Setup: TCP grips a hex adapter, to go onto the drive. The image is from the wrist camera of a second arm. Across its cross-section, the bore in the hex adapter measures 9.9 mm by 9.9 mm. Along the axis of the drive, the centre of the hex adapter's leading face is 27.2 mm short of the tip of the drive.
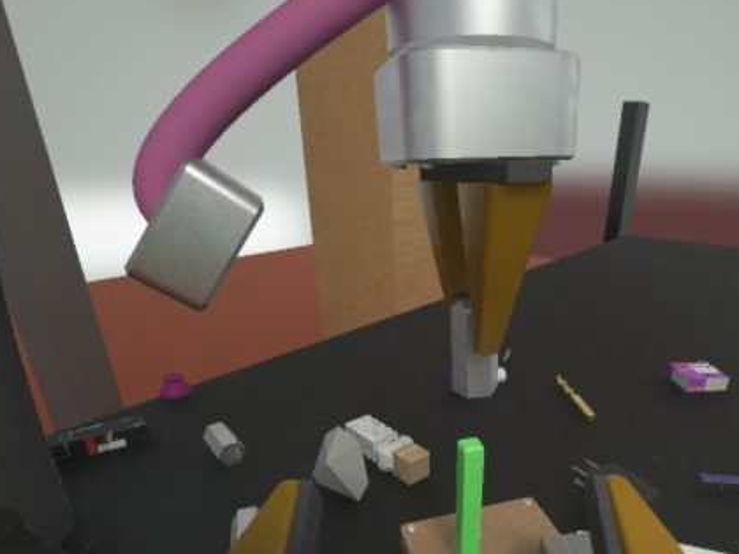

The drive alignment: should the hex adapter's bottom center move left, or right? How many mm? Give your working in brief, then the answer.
Bottom at (475, 388), drive at (470, 442)
Gap along the axis ≈ 27.2 mm
Pushed straight on, it lands at (472, 444)
Its miss has a component of 2.1 px right
Scale that way ≈ 2.27 px/mm
Offset = 2.1 / 2.27 = 0.9 mm
So: left, 0.9 mm

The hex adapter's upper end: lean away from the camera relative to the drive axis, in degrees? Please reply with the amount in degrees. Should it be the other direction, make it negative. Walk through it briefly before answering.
If it were straight, the hex adapter would be seen about 64° from end-on
It's seen about 63° from end-on
Its upper end leans 64 - 63 = 1° toward the camera, so its bottom points away from the camera
So: -1

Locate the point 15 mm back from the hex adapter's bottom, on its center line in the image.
(475, 355)

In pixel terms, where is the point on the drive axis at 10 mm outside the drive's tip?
(471, 423)

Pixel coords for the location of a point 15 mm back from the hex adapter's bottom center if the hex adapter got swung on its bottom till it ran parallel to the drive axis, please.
(476, 355)

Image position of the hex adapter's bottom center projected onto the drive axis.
(472, 387)
